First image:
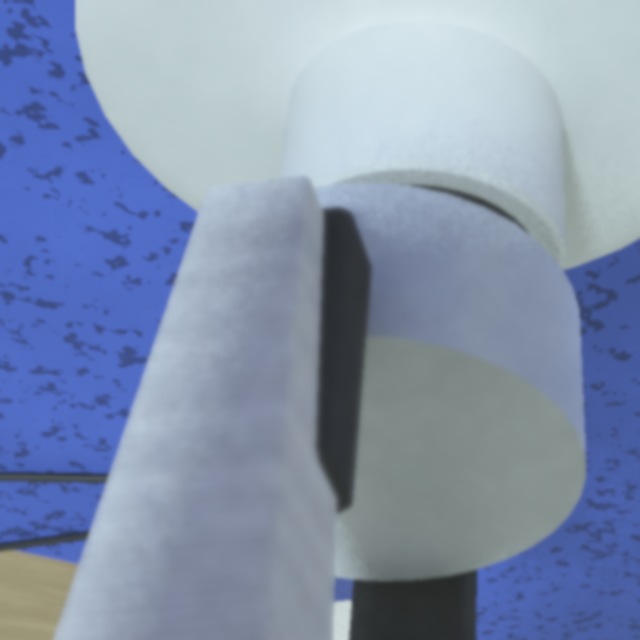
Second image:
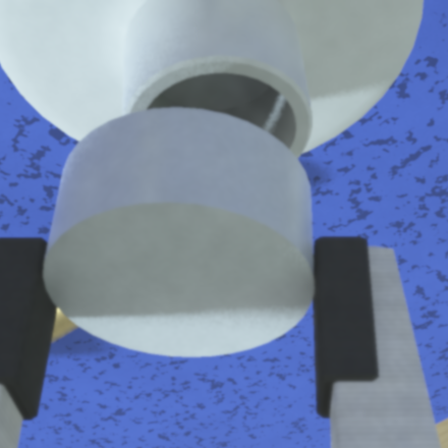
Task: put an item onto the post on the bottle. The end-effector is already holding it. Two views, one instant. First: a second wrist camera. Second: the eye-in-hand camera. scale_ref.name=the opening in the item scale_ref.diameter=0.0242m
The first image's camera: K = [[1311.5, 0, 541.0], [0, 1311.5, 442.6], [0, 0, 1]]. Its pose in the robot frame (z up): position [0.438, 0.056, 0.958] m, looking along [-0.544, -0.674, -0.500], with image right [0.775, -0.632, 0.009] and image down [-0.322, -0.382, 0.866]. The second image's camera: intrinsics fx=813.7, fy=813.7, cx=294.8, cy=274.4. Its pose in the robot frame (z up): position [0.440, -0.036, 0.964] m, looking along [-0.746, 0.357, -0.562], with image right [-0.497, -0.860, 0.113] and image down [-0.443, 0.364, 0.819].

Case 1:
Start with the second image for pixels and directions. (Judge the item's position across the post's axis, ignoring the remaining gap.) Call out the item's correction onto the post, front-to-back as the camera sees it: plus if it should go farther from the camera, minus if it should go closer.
-1.5 mm

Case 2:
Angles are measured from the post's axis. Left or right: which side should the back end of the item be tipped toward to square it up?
Right

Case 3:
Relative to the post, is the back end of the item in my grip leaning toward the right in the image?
No

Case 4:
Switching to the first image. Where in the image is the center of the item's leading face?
(383, 326)

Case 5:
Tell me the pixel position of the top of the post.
(420, 264)

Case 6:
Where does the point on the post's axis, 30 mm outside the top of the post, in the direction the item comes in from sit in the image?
(402, 633)

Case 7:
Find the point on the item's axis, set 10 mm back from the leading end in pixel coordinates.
(375, 441)

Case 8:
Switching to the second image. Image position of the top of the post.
(219, 132)

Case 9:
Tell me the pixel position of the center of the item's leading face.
(188, 197)

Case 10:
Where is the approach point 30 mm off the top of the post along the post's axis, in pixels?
(238, 356)

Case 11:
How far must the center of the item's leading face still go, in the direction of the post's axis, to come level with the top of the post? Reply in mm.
8.4 mm

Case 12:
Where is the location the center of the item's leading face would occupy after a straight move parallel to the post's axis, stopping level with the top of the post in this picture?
(185, 143)

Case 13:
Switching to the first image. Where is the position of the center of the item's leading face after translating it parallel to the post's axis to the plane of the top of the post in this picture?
(389, 232)

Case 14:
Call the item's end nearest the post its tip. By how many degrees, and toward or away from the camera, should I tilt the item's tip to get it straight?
6 degrees, toward the camera.

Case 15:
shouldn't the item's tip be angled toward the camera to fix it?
yes

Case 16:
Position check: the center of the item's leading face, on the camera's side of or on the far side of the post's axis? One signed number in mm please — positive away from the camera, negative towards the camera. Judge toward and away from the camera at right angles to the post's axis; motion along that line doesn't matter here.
-3.6

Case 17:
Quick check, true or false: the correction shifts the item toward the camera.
False
